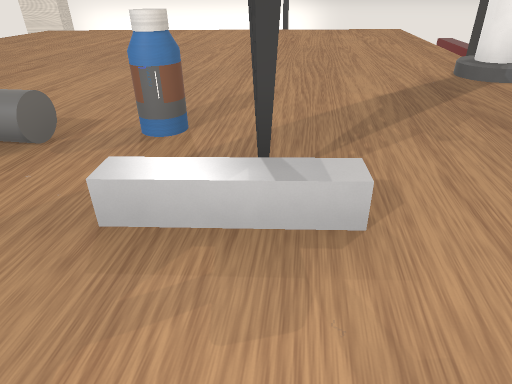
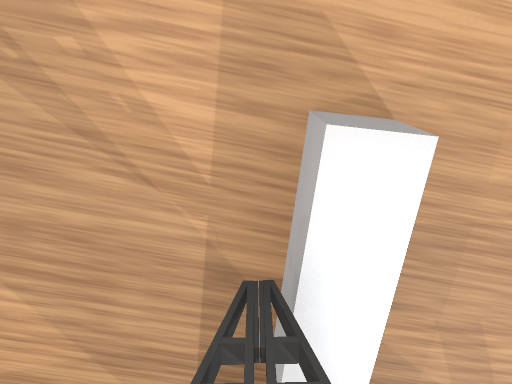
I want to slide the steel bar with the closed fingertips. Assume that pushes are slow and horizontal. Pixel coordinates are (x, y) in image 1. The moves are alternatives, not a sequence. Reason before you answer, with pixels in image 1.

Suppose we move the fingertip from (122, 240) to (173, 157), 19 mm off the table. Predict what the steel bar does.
Center of mass: (231, 191)
Looking along the push, its line passes 39 mm left of the center of mass.
Pushing on the left turns it clockwise.
Answer: It slides, and turns clockwise by about 35° (seen from above).

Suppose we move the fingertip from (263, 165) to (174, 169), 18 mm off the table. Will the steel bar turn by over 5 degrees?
Center of mass: (231, 191)
Looking along the push, its line passes 21 mm right of the center of mass.
The fingertip meets that side 83° from head-on, so it slides along it, and the force ends up near the center of mass.
Answer: No
